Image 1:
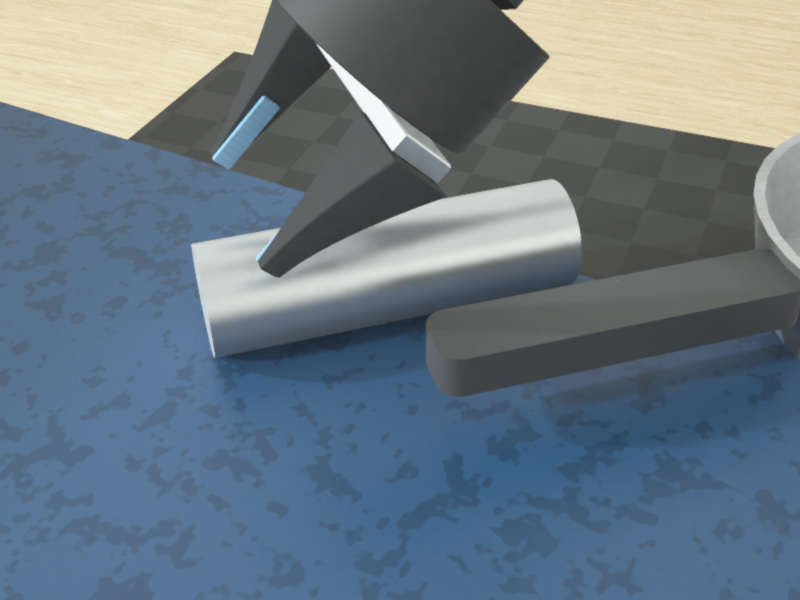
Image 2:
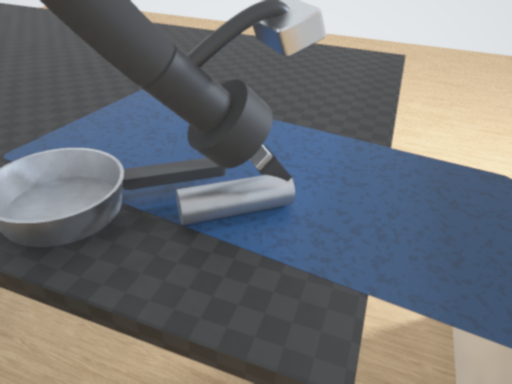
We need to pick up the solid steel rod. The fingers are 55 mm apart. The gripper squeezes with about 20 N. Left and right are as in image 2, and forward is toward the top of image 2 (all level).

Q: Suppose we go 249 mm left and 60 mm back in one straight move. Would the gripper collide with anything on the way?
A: No.
